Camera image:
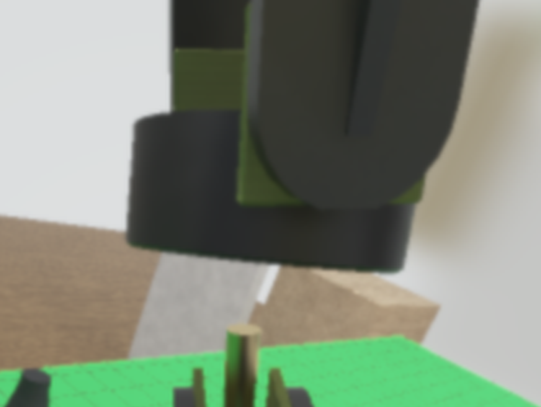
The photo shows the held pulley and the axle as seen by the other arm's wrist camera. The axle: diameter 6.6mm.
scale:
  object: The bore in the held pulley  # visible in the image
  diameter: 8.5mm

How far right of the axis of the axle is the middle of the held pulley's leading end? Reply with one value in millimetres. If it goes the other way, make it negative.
2.0
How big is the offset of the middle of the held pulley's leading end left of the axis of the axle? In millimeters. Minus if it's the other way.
-2.0
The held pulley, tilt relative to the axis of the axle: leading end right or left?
left
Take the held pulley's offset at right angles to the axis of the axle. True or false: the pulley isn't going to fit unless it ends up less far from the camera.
False
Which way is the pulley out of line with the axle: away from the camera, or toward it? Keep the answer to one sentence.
It is out of line toward the camera.
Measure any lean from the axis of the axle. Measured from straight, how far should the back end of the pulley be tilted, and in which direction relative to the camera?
9°, toward the camera
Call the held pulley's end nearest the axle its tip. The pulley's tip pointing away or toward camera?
toward
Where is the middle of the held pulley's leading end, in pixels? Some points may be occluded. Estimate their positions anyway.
(260, 258)
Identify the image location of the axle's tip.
(243, 329)
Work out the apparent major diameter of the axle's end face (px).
34
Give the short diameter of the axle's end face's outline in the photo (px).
11
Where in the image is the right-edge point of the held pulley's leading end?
(399, 272)
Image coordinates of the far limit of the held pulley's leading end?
(258, 253)
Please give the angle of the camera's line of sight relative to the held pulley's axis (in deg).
88
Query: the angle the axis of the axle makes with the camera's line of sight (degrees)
72
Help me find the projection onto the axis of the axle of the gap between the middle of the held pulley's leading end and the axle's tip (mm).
15.7
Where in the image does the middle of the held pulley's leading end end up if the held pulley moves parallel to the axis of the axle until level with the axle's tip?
(253, 346)
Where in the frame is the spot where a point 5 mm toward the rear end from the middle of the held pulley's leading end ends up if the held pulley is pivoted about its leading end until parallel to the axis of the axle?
(262, 227)
